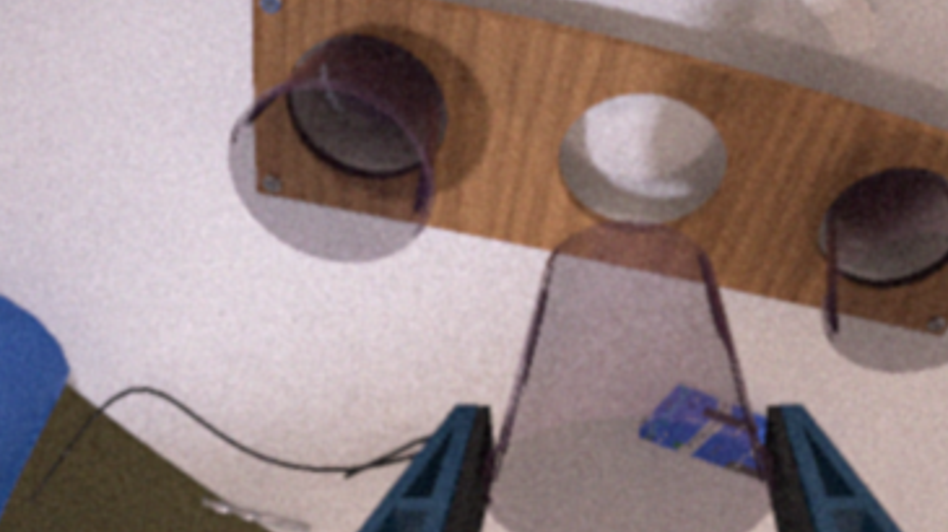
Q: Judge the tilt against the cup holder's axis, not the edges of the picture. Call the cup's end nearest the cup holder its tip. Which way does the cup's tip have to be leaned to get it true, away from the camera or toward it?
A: Away
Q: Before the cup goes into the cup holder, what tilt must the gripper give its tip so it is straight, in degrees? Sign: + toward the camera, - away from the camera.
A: -3°
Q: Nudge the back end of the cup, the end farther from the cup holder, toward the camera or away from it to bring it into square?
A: Toward the camera
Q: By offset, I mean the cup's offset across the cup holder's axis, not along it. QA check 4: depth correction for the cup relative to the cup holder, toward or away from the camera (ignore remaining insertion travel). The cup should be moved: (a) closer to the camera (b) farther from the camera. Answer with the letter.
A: b
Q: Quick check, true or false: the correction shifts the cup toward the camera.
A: False
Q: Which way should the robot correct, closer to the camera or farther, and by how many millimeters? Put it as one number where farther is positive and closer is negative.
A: +6.0 mm
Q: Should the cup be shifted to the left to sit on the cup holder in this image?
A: No
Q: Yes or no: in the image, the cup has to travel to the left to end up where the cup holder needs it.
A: No
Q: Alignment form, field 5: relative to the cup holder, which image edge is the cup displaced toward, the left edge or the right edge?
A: Left edge
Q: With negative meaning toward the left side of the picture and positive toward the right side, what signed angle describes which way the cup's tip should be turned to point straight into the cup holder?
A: +2°
